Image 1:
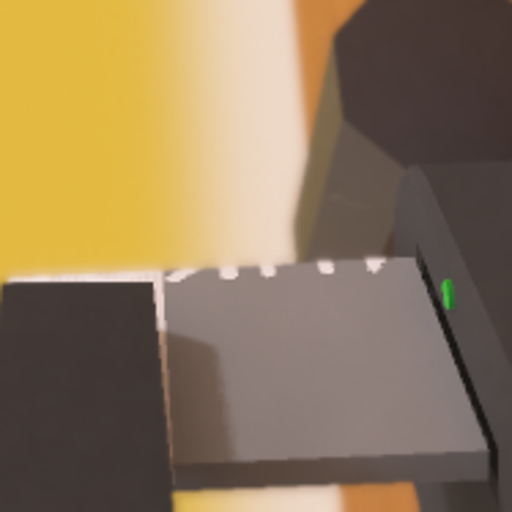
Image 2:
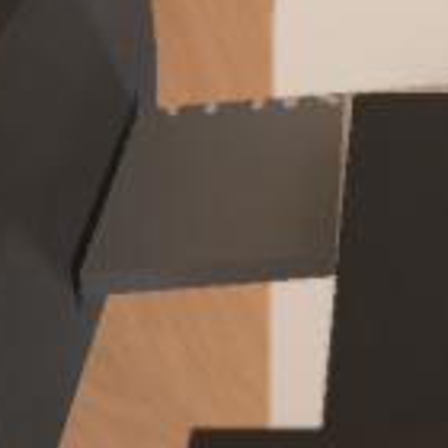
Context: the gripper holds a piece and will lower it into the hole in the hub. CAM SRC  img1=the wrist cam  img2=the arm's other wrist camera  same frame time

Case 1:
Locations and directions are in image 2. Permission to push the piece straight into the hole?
Yes. It's lined up and straight, so guide it straight in.
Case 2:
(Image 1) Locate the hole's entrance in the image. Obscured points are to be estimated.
[451, 357]
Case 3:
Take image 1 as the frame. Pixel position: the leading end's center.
[450, 356]
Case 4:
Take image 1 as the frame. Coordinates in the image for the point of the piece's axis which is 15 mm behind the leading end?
[236, 365]
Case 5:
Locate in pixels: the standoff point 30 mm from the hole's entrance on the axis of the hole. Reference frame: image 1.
[28, 375]
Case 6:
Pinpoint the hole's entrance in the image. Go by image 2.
[110, 188]
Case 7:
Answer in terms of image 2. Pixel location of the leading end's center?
[112, 192]
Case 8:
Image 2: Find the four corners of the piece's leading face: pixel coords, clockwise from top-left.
[138, 108], [140, 128], [80, 297], [77, 273]
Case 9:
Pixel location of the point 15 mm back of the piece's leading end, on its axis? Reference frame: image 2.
[285, 178]
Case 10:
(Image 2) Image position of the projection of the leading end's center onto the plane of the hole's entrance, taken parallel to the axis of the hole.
[110, 192]
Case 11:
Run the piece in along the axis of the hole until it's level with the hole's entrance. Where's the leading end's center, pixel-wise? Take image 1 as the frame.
[452, 355]
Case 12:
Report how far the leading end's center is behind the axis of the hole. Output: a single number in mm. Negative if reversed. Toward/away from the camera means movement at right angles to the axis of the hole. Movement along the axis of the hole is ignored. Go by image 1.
-0.4
